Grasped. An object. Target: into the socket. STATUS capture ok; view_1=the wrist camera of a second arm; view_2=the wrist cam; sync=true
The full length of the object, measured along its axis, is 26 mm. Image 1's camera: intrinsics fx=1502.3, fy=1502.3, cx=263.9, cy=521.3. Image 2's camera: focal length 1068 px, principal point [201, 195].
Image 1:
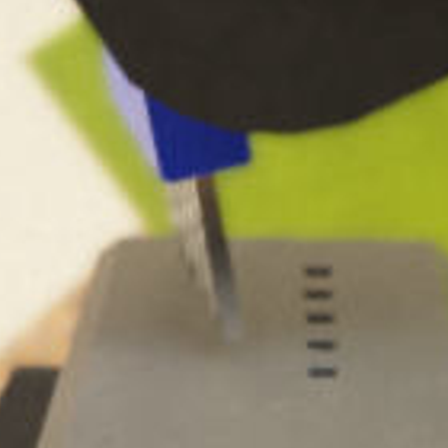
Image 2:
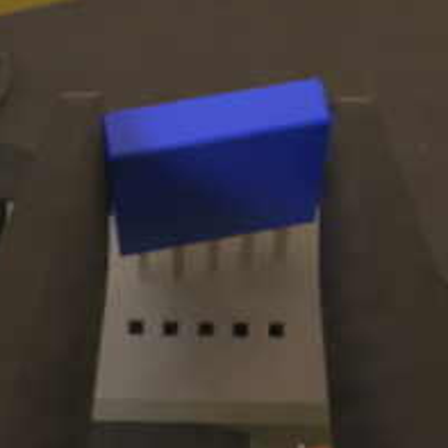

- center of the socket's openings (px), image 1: [319, 316]
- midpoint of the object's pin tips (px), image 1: [209, 292]
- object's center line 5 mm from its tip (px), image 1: [192, 206]
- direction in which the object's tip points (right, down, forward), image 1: [0.17, 0.85, 0.50]
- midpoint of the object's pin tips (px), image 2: [211, 266]
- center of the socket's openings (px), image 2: [205, 328]
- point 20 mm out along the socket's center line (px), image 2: [205, 268]
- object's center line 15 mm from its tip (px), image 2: [214, 188]
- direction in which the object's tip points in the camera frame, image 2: [-0.01, 0.53, 0.85]
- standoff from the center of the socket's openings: 1.1 mm
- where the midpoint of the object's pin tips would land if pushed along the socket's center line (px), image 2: [211, 270]
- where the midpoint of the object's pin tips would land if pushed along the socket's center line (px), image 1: [209, 311]
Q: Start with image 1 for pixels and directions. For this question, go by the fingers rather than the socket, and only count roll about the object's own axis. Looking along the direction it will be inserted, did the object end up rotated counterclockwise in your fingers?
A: Yes
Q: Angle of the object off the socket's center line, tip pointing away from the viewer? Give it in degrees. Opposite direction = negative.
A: -1
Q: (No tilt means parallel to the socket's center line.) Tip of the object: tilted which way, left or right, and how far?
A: 10° to the right
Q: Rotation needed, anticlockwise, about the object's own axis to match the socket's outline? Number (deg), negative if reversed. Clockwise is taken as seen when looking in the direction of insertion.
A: -13
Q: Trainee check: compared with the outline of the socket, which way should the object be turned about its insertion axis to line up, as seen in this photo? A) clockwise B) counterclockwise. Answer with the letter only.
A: A
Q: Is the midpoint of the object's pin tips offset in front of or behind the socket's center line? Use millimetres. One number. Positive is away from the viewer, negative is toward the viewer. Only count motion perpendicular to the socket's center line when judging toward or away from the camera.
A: 0.5
